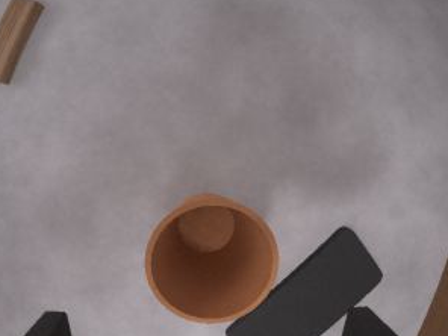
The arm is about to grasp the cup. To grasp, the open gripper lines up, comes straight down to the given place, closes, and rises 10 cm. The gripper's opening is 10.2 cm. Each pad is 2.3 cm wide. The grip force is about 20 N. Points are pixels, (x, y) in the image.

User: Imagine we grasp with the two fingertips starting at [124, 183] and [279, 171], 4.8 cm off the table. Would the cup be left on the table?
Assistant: Yes
